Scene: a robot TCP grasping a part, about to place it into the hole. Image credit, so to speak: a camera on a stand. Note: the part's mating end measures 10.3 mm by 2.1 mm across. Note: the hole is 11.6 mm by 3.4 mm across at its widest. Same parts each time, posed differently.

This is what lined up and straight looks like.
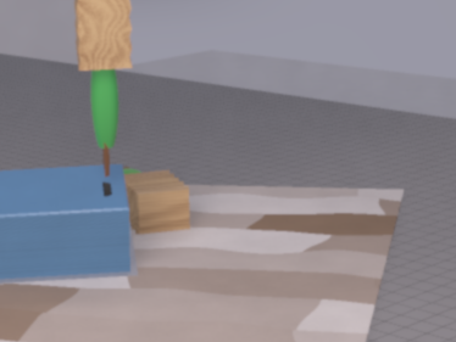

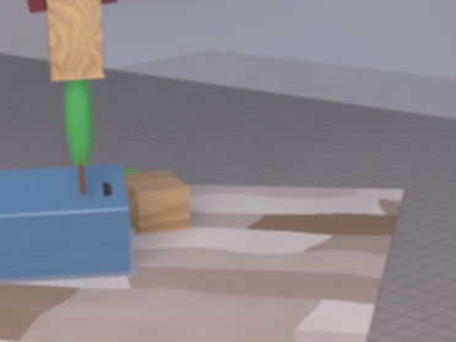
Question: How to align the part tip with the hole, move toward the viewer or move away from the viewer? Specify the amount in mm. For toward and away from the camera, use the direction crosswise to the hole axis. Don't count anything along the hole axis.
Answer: 7.6 mm away
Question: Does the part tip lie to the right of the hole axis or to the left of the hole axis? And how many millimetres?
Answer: 10.1 mm left
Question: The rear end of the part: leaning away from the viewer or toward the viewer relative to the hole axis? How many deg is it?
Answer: 6.8 degrees away
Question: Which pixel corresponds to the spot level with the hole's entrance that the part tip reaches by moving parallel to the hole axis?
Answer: [82, 199]
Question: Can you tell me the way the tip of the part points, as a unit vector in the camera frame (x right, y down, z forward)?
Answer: [0.04, 0.89, 0.46]

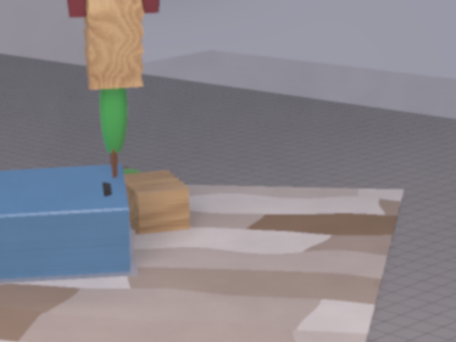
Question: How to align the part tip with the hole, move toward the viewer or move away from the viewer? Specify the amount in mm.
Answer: 1.3 mm away
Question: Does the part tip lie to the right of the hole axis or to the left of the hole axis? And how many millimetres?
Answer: 3.0 mm right
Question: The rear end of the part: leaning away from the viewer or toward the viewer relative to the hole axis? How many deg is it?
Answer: 10.8 degrees toward
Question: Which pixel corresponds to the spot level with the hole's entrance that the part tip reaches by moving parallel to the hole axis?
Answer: [114, 190]
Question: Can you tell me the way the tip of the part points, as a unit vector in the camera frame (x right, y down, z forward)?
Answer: [0.02, 0.71, 0.70]

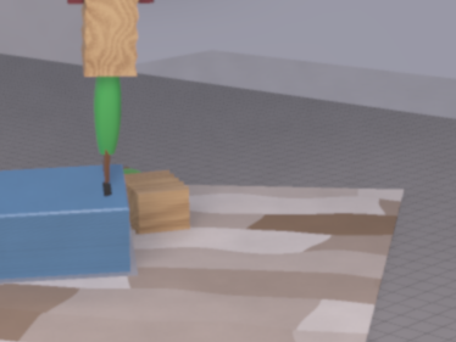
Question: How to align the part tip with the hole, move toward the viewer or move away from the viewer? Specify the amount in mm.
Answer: 3.4 mm toward
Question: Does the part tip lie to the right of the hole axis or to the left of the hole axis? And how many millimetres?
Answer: 0.2 mm left
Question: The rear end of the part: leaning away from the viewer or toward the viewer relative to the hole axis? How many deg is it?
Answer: 0.8 degrees away
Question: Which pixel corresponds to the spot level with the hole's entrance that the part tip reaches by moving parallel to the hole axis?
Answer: [106, 184]
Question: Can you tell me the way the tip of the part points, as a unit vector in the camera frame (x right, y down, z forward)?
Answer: [-0.01, 0.84, 0.55]

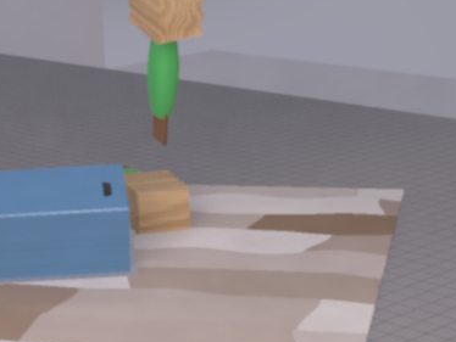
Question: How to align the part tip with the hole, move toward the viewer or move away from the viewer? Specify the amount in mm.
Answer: 26.9 mm toward
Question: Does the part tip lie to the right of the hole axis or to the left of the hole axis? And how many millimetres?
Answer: 22.3 mm right
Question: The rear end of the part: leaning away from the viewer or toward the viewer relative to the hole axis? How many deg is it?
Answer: 0.2 degrees away
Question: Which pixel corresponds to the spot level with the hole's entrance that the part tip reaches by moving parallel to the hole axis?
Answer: [160, 155]
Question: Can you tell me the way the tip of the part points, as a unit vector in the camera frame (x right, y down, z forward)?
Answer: [0.00, 0.83, 0.56]

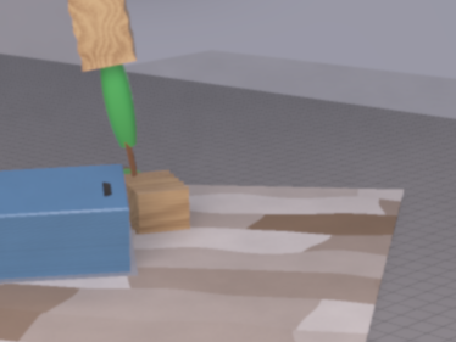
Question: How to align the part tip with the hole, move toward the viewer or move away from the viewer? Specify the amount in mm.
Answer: 15.5 mm away
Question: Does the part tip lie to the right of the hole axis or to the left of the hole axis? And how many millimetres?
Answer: 10.9 mm right
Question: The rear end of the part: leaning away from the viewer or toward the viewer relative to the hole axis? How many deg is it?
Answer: 1.2 degrees away
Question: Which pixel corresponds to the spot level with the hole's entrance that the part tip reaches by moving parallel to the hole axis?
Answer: [134, 208]
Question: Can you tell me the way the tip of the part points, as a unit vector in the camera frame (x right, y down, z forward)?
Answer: [0.20, 0.82, 0.53]

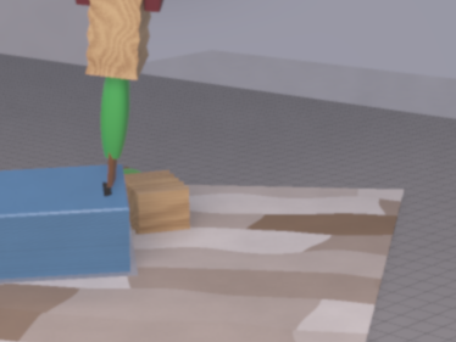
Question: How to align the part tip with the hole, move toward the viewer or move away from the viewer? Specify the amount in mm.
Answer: 1.5 mm toward
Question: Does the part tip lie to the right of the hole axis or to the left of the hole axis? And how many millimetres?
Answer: 2.0 mm right
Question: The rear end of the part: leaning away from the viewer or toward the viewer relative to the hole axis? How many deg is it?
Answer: 3.4 degrees away
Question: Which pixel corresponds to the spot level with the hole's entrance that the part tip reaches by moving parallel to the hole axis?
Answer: [112, 187]
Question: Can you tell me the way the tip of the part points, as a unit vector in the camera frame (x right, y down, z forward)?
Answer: [-0.03, 0.86, 0.51]

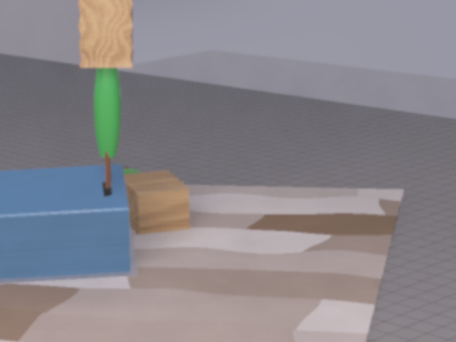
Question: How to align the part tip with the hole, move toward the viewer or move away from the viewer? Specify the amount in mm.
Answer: 6.0 mm away
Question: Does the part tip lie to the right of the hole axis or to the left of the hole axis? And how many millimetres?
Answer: 0.6 mm right
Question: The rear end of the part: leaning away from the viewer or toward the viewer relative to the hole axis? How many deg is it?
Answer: 10.8 degrees away
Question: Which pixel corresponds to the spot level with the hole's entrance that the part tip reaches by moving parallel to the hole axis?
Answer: [108, 196]
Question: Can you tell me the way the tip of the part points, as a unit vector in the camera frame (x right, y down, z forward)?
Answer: [0.02, 0.92, 0.39]
